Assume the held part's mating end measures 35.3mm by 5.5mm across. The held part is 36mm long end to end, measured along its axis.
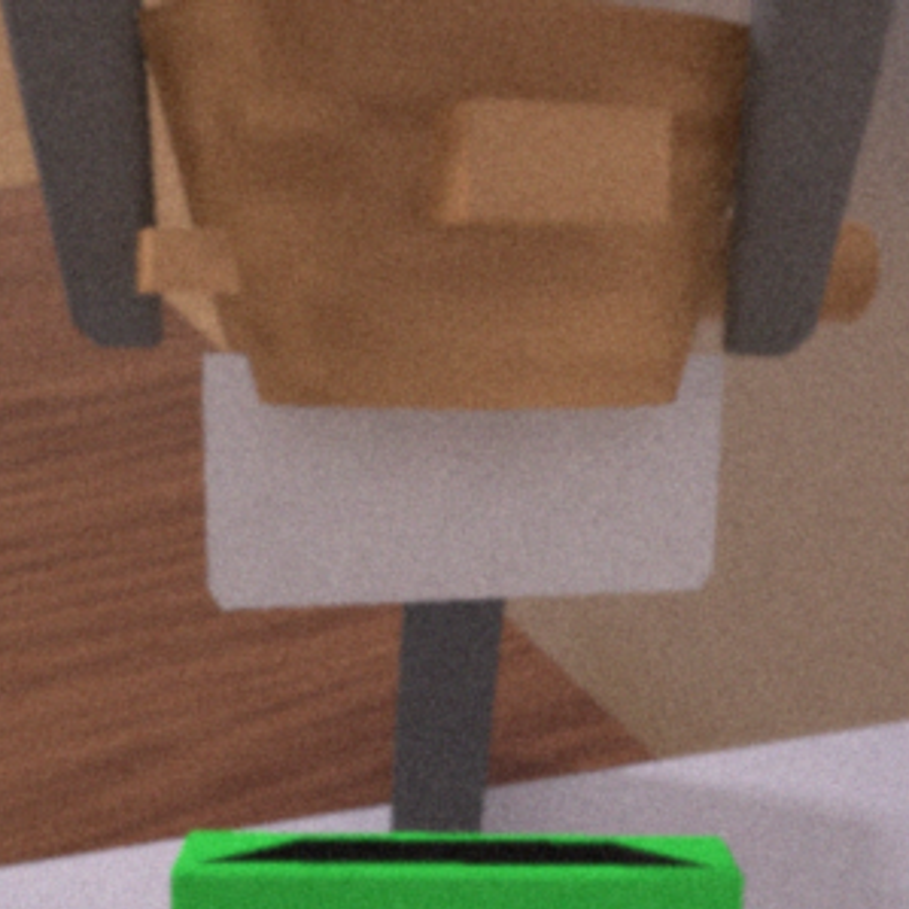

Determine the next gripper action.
Twist the held part 17° clockwise, as seen from its back end. Then guide it straight in.

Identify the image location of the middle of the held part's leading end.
[459, 592]

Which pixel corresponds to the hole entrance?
[457, 851]

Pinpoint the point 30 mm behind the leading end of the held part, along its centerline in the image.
[465, 127]

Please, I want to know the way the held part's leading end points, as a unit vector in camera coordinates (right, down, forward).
[-0.01, 0.97, 0.24]

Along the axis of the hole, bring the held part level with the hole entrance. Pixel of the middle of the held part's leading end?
[455, 851]

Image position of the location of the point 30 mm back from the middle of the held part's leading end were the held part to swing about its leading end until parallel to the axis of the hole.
[465, 127]
